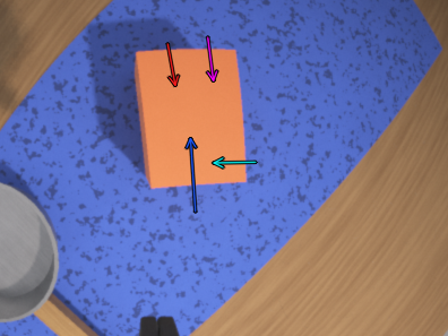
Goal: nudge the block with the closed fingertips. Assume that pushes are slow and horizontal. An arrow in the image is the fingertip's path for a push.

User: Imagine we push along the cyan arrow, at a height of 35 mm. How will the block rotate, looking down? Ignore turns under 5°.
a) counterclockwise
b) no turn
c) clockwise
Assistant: c
